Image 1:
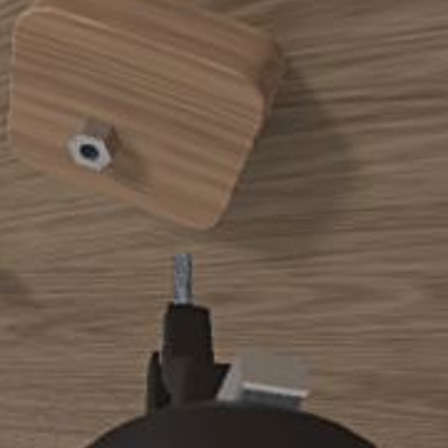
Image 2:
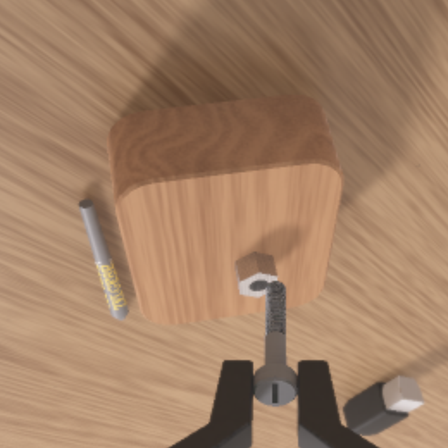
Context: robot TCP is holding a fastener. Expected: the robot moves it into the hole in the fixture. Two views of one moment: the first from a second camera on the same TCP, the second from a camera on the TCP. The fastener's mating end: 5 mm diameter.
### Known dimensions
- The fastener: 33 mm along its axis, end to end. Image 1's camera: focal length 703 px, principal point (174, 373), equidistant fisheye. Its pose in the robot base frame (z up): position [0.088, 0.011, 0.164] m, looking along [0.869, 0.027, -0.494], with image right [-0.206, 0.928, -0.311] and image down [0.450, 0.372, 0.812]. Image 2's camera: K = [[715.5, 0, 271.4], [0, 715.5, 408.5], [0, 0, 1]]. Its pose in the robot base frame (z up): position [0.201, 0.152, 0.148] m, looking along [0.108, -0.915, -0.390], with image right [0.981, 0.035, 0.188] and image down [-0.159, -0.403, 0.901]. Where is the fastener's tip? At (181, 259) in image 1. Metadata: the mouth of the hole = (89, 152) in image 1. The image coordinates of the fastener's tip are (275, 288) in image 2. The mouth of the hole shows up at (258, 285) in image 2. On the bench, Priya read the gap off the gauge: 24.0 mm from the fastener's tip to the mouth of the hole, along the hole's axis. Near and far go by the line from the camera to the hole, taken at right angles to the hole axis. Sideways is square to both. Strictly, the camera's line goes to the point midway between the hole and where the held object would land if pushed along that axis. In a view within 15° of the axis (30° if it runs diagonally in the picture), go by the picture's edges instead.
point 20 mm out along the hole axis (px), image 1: (59, 201)
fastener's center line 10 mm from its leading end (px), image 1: (181, 287)
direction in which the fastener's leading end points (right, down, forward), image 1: [0.01, -0.78, 0.63]
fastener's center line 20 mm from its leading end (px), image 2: (275, 348)
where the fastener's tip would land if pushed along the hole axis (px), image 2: (257, 208)
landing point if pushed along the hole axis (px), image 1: (209, 195)
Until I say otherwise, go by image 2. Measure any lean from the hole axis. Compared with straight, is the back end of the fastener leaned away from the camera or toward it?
Toward the camera
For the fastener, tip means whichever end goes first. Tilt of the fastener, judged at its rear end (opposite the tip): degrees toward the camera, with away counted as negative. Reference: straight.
17°
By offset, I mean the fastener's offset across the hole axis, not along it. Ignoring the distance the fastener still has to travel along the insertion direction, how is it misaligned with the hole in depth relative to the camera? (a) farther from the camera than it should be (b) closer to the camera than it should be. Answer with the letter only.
b
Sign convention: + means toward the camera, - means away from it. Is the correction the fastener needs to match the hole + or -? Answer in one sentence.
The correction is -.
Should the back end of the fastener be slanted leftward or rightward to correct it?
It should be slanted rightward.
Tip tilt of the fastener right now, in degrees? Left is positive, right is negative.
-9°
